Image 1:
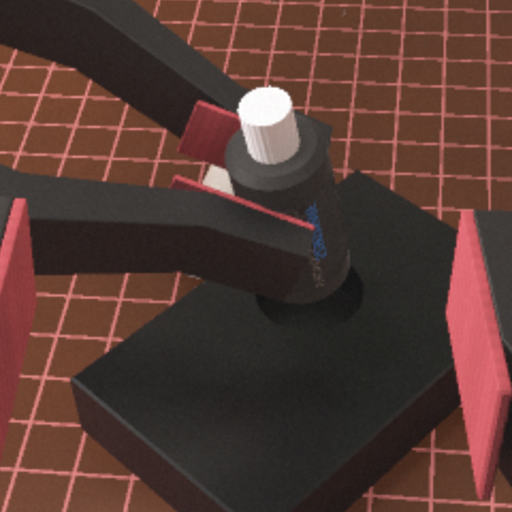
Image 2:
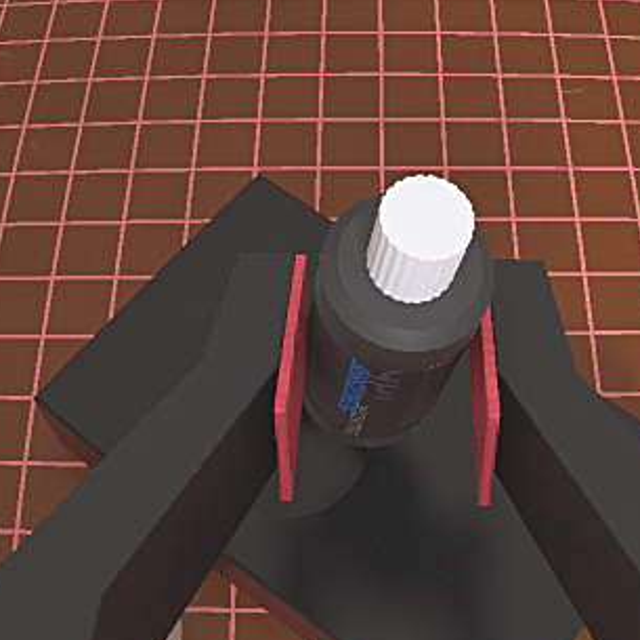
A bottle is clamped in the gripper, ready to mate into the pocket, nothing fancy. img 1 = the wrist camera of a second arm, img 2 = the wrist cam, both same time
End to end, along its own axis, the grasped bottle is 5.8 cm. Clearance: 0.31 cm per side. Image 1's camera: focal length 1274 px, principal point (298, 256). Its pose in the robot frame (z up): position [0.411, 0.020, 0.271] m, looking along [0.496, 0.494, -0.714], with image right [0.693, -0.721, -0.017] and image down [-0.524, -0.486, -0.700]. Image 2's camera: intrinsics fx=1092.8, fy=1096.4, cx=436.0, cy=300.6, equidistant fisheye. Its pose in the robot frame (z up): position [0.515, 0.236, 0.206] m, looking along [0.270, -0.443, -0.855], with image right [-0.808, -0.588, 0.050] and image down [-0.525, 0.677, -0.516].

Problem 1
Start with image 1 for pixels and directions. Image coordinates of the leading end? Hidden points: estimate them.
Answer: (305, 270)

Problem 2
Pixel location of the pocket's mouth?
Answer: (309, 290)

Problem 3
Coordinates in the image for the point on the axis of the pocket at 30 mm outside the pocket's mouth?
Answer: (308, 209)

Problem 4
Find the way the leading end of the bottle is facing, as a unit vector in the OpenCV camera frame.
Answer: [0.15, 0.61, 0.78]

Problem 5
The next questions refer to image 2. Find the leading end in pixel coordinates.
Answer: (366, 384)

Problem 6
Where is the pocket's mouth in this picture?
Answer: (288, 443)

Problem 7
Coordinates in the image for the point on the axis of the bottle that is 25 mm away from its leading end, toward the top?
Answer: (387, 325)

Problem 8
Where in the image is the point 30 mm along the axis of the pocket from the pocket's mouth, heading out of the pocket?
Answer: (275, 367)

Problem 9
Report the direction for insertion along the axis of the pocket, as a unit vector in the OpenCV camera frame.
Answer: [-0.05, 0.52, 0.85]

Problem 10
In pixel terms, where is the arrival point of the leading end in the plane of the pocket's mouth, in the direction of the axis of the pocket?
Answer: (367, 440)

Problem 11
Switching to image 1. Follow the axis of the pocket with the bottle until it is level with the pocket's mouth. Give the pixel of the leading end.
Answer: (306, 331)

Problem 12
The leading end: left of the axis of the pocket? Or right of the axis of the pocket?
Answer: left

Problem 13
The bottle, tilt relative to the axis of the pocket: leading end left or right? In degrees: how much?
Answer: 8° right

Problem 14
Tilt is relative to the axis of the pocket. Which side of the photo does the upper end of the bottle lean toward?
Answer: The left.

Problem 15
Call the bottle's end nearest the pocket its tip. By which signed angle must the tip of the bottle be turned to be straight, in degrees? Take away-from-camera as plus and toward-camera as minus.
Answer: -7°

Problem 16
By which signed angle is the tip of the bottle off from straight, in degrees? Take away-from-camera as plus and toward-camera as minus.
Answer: +7°

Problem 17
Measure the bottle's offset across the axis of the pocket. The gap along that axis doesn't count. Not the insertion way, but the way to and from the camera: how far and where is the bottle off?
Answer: 14.5 mm too close to the camera

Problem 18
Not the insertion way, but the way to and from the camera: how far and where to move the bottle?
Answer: 14.5 mm farther from the camera

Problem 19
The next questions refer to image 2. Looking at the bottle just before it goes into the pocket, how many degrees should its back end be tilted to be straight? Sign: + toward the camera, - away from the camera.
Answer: -8°
